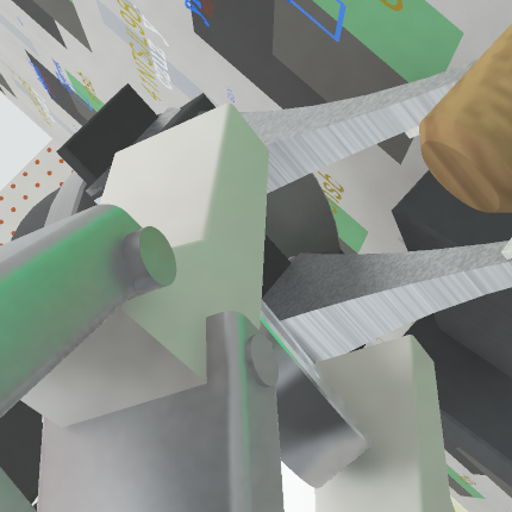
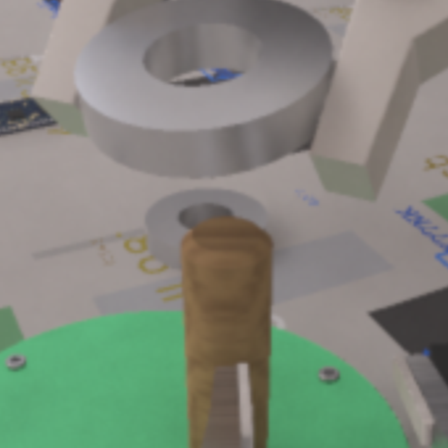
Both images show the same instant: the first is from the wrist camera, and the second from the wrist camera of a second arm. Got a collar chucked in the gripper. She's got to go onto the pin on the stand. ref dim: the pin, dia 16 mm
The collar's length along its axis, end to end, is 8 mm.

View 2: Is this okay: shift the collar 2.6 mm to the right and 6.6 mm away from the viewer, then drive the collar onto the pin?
Not yet. Swing the collar's rear end 5° to the right and 12° away from the viewer, pivoting on its leading end. Then make that move, and slide it straight on.
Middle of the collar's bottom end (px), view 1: (275,322)
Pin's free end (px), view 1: (459,177)
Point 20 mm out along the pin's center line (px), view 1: (350,298)
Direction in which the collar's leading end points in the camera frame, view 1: [0.78, -0.63, -0.03]
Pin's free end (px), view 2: (226,233)
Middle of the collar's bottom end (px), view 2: (208,100)
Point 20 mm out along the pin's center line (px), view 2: (225,126)
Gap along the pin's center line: 27.5 mm
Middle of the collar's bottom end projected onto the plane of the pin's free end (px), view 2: (211,254)
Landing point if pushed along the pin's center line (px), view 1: (420,163)
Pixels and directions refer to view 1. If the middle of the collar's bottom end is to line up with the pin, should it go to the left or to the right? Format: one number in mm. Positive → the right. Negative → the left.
4.7
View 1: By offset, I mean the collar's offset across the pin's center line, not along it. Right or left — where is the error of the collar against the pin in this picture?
Left
